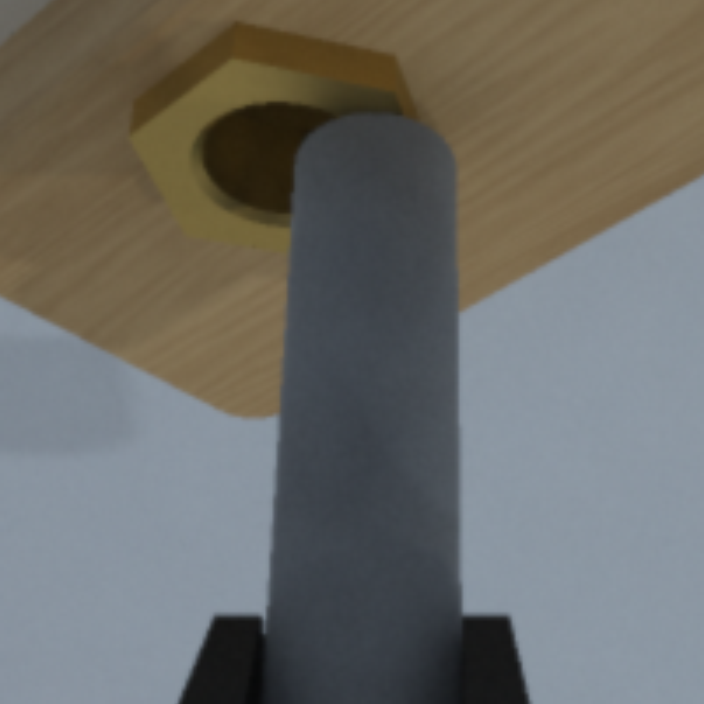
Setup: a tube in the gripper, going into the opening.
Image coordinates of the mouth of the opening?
(284, 167)

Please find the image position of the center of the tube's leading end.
(376, 168)

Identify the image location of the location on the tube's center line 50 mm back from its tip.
(367, 492)

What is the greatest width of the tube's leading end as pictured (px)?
161 px

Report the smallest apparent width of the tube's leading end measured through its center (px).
107 px

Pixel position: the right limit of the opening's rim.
(368, 172)

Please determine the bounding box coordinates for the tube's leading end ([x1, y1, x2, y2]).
[295, 113, 456, 220]

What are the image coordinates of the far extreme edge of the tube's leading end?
(371, 220)

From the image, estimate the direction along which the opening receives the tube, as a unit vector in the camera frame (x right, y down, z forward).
[0.00, -0.81, 0.58]

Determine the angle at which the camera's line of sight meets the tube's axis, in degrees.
48°

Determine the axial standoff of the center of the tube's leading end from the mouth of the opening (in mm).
1 mm

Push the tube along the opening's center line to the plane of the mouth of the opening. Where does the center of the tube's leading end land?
(376, 163)

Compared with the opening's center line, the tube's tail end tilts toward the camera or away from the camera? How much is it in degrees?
0°

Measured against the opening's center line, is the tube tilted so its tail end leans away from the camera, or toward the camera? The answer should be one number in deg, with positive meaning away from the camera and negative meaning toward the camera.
0

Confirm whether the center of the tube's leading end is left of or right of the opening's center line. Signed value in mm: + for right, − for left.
+12

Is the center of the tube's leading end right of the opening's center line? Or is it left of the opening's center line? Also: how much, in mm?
Right, 12 mm
